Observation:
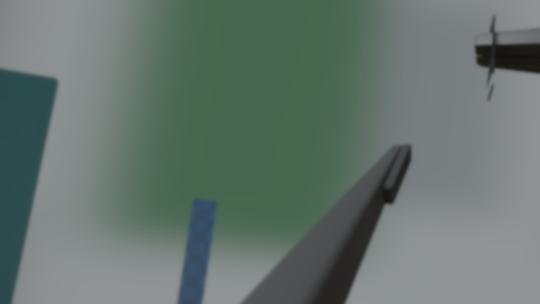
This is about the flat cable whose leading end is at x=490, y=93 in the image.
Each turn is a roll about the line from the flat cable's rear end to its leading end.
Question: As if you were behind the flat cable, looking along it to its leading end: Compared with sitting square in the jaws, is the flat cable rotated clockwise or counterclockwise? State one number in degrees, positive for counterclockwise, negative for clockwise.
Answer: 12.2
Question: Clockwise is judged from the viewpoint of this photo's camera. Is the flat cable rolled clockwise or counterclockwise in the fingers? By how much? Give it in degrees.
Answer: 12.2 degrees clockwise
